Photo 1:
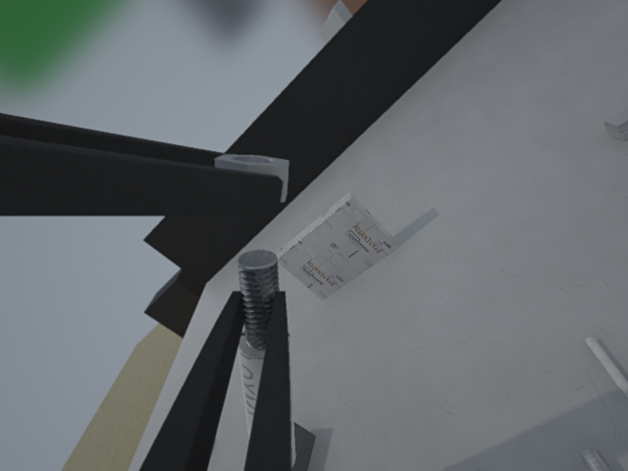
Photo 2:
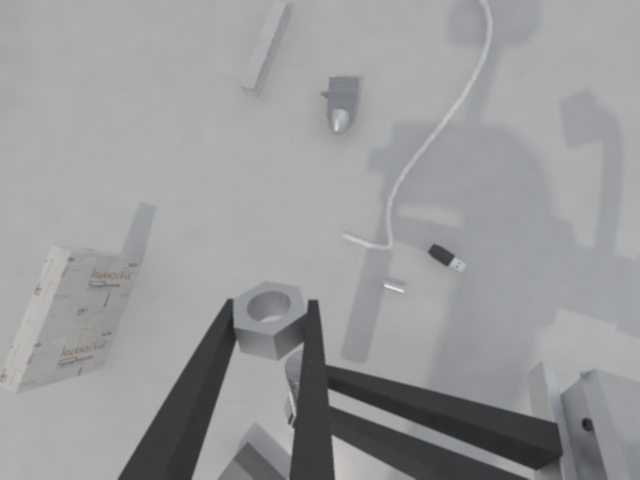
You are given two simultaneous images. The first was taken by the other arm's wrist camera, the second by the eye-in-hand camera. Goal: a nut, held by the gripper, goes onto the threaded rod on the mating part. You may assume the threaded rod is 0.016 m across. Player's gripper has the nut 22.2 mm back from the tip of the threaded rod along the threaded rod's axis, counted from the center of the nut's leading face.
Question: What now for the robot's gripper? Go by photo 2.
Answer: Swing the nut's back end 7 degrees towards the camera, pivoting on its leading end. Move the nut 10 mm right and 4 mm towards the camera. Then slide it straight on.
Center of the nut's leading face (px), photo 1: x=253, y=195
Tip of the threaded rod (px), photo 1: x=257, y=258
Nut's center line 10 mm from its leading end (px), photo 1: x=253, y=169
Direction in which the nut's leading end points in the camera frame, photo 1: [-0.09, 0.94, 0.33]
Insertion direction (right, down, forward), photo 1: [0.00, 0.91, 0.41]
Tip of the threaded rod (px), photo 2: x=302, y=365
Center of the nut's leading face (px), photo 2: x=273, y=330
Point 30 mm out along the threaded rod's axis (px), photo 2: x=299, y=321
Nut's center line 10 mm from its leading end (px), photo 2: x=270, y=312
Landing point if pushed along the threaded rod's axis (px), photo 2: x=278, y=361
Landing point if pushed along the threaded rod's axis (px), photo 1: x=257, y=246
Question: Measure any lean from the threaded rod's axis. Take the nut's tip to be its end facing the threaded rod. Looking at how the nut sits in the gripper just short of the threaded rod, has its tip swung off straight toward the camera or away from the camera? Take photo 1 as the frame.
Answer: Its tip has swung 3° toward the camera.
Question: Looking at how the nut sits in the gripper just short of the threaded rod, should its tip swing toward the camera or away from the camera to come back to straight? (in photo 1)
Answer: Its tip should swing 3° away from the camera.
